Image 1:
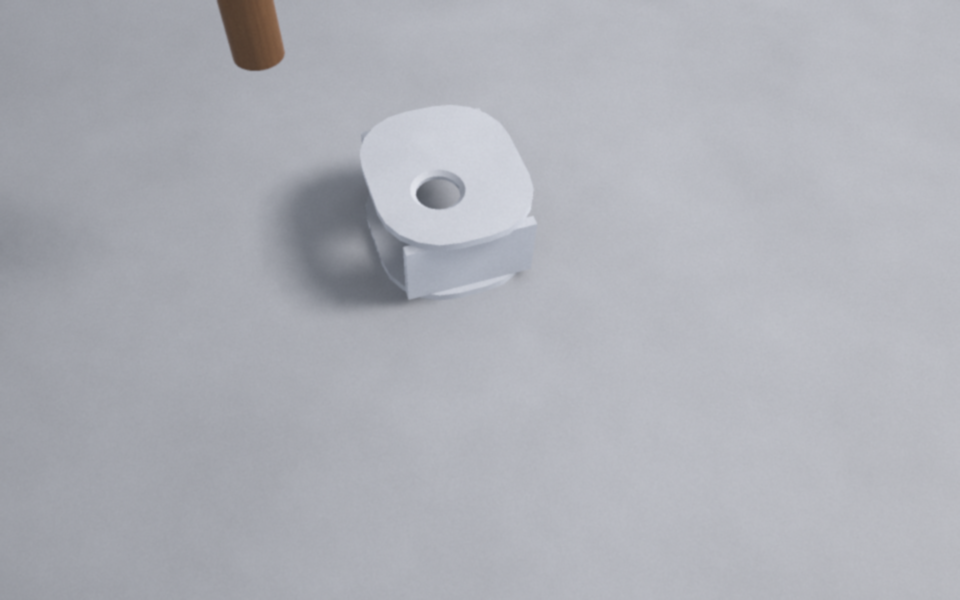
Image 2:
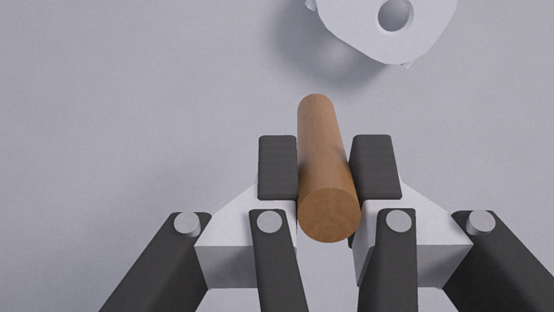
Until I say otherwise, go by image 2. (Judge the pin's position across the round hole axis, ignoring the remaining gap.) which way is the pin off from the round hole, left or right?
left
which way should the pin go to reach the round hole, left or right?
right
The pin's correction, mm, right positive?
32 mm
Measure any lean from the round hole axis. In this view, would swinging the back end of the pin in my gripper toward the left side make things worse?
Yes
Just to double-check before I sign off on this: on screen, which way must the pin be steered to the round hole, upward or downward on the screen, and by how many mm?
Upward, 25 mm
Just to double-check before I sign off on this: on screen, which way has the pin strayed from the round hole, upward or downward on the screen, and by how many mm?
Downward, 25 mm
